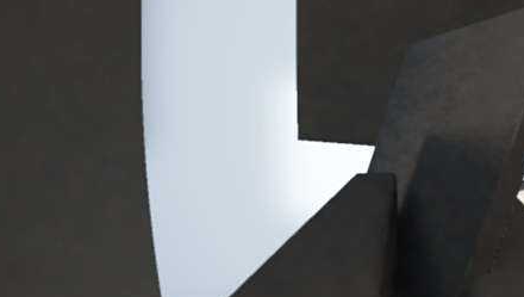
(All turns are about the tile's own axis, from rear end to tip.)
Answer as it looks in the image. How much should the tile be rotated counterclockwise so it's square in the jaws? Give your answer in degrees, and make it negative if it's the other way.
19

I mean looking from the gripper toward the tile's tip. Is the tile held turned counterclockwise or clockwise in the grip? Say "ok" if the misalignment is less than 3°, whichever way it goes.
clockwise

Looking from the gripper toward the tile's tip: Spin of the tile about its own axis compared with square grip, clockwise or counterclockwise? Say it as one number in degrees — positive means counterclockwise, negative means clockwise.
-19

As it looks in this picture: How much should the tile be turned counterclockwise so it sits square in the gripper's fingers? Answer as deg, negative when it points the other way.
19
